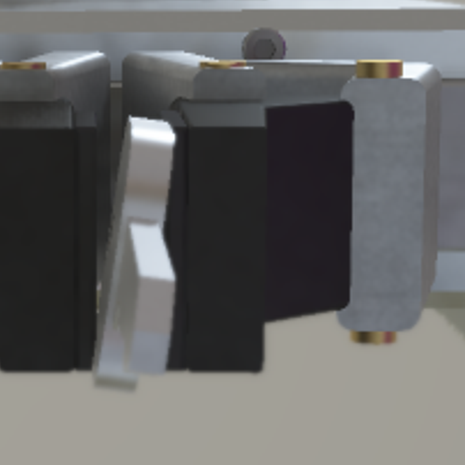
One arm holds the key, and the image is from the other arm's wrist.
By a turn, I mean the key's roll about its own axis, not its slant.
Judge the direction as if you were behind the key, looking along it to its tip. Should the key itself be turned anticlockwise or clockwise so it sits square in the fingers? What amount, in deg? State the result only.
clockwise, 8.3 degrees
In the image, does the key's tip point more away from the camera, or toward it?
toward
